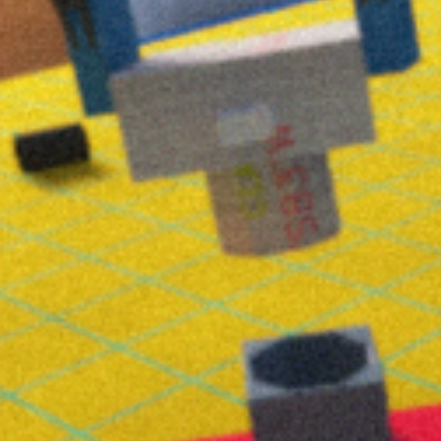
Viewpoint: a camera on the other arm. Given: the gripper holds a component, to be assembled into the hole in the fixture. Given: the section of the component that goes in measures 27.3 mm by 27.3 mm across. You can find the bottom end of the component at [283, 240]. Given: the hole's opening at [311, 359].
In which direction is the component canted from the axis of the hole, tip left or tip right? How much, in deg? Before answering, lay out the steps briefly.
Tip at [283, 240]
30 mm back along its center line: [257, 110]
If it were straight, that would be at [266, 112]
The difference has a component of 8.9 px left
At about 4.57 px/mm, that's 8.9 / 4.57 = 1.9 mm
Its top leans asin(1.9 / 30) = 4° that way, so its tip points right
=> Right, 4°
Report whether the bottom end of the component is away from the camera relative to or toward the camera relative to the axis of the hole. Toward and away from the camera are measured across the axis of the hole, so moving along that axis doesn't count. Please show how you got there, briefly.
Tip at [283, 240], hole at [311, 359]
Gap along the axis ≈ 28.7 mm
Pushed straight in, it lands at [297, 352]
Its miss has a component of 8.7 px away from the camera
Scale that way ≈ 1.85 px/mm
Offset = 8.7 / 1.85 = 4.7 mm
=> Away
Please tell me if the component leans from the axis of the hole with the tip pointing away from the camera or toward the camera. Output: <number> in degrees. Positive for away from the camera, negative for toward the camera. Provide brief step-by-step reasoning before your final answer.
If it were straight, the component would be seen about 69° from end-on
It's seen about 77° from end-on
Its top leans 77 - 69 = 8° away from the camera, so its tip points toward the camera
=> -8
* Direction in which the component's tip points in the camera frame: [0.16, 0.94, 0.29]
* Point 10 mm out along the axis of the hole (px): [306, 321]
